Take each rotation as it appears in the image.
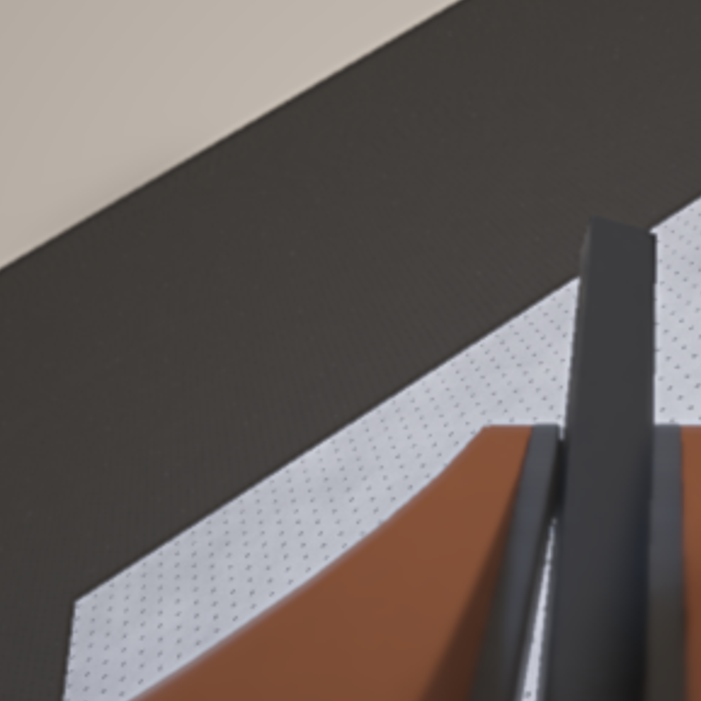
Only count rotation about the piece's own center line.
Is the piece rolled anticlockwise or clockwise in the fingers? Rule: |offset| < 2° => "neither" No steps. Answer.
clockwise
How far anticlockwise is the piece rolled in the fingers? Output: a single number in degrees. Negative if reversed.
-19
